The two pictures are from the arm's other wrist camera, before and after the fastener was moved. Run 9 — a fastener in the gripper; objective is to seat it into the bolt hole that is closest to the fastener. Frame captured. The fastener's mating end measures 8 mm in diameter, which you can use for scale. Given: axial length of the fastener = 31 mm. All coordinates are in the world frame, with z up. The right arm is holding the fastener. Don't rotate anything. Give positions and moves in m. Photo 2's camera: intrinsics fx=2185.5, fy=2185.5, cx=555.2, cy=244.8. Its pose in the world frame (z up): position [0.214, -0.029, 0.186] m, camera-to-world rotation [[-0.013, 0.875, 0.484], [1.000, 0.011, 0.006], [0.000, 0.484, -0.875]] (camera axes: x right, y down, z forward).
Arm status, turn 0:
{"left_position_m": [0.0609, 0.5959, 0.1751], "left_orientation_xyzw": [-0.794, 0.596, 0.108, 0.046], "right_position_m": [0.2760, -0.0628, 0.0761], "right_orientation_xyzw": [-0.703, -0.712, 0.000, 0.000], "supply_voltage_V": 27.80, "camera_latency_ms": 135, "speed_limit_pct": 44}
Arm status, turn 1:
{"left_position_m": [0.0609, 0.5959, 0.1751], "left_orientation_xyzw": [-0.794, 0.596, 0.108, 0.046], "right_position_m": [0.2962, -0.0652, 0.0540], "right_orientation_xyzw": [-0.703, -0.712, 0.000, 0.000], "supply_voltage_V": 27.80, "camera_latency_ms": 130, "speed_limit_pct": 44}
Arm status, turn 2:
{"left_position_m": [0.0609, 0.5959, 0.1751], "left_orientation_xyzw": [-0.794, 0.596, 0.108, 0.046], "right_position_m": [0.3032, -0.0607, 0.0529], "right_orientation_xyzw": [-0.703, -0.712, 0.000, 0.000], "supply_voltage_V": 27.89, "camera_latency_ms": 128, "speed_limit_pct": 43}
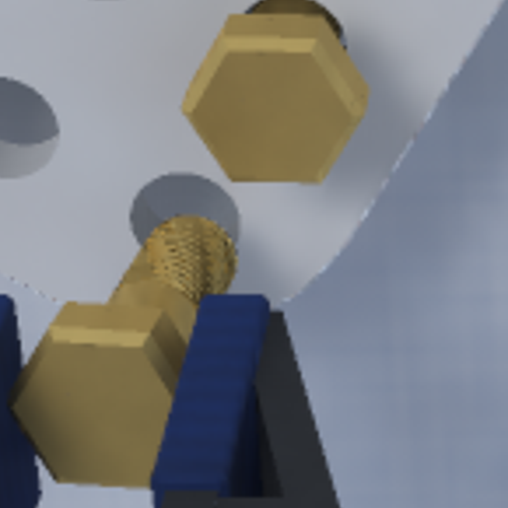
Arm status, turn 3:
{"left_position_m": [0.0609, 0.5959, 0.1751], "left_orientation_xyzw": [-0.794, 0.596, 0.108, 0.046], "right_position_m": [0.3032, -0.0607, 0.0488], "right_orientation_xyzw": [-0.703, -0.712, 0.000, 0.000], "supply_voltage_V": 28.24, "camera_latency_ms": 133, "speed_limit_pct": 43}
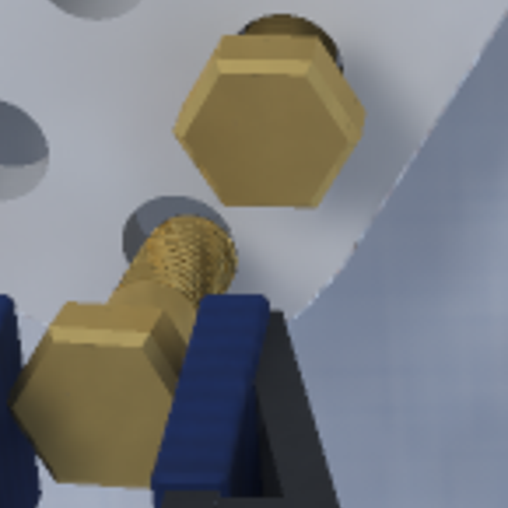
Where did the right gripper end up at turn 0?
[0.2760, -0.0628, 0.0761]

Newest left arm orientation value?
[-0.794, 0.596, 0.108, 0.046]

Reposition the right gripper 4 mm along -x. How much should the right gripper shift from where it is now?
[-0.0040, 0.0000, 0.0000]
